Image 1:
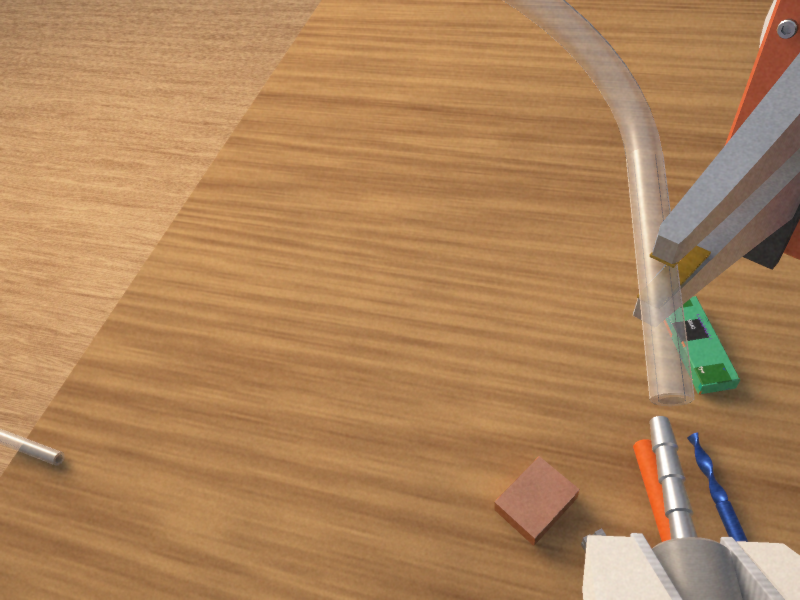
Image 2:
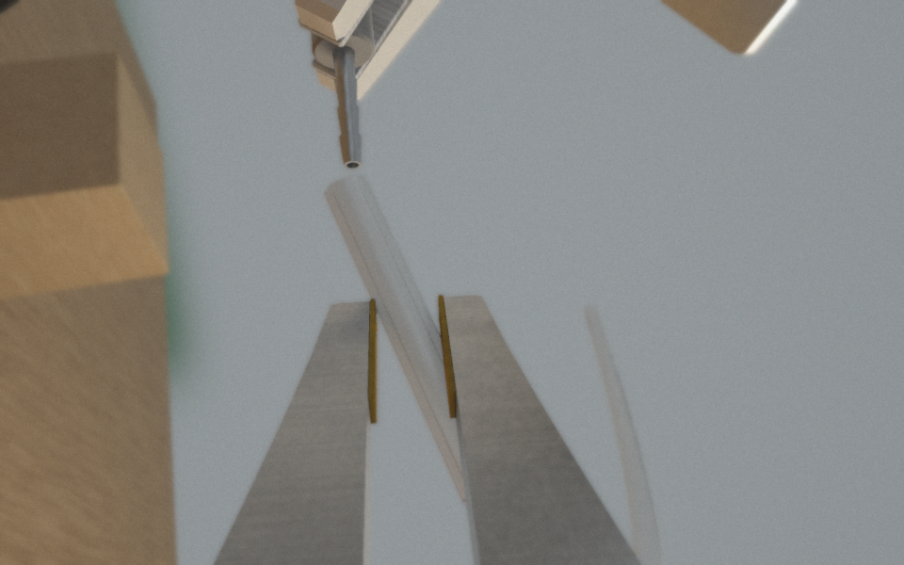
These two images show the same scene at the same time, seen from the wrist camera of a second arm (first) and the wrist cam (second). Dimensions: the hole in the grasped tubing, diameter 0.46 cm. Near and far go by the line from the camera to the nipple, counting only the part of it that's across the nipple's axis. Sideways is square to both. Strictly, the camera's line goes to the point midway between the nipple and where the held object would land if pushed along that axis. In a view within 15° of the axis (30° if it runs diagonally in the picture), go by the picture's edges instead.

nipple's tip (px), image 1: (659, 421)
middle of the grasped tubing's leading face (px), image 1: (672, 400)
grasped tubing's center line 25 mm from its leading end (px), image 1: (658, 279)
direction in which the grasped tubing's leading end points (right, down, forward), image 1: [-0.07, 0.90, -0.42]
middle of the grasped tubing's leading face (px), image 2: (345, 185)
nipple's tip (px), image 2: (352, 165)
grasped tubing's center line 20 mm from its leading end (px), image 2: (392, 288)
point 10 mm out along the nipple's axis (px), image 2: (356, 217)
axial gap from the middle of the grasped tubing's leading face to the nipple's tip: 5.6 mm
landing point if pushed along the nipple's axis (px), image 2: (342, 156)
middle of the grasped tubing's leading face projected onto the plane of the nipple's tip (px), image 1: (678, 426)
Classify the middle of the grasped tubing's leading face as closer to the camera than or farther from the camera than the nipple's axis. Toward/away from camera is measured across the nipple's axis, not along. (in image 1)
farther
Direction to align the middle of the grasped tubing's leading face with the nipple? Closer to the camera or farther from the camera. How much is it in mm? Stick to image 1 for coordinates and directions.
2.6 mm closer
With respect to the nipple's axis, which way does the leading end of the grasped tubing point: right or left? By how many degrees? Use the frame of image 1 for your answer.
6 degrees left
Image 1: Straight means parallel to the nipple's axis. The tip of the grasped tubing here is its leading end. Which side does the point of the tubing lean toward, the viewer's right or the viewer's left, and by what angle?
The viewer's left, 6°
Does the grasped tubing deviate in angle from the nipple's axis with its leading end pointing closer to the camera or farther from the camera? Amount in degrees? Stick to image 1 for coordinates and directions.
18 degrees farther
